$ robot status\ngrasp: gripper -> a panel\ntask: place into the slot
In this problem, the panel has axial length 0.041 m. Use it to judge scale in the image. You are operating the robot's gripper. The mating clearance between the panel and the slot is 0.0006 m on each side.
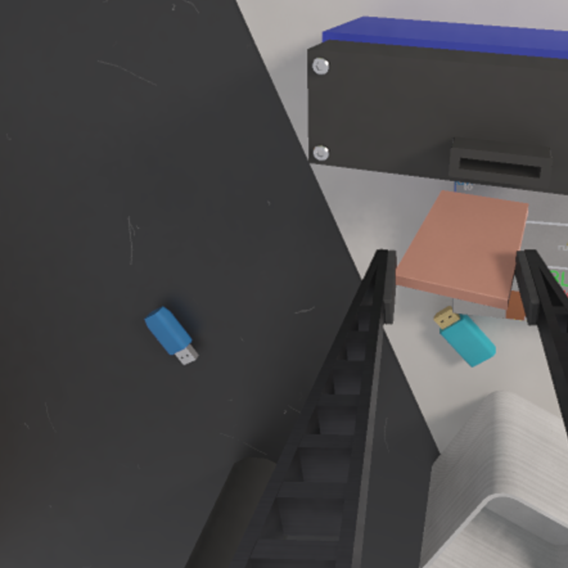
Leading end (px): (483, 200)
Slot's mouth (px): (499, 167)
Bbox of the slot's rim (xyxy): [458, 157, 541, 178]
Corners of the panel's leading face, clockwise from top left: (441, 189), (528, 203), (528, 212), (441, 198)
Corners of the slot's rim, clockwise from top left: (459, 157), (541, 166), (539, 178), (458, 168)
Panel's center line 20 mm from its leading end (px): (469, 238)
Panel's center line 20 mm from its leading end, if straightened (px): (481, 237)
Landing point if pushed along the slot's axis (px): (485, 170)
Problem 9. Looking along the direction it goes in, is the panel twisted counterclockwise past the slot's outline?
Yes.
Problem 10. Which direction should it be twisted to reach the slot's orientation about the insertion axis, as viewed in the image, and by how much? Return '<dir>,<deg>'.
clockwise,3
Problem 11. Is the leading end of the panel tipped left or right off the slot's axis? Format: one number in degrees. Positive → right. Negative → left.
9
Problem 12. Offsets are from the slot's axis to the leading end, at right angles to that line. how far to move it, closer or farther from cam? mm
closer, 1.3 mm
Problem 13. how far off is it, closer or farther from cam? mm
farther, 1.3 mm
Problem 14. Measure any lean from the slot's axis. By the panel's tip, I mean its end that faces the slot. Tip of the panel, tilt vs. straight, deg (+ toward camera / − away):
2°
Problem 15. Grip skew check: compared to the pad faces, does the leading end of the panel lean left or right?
Right
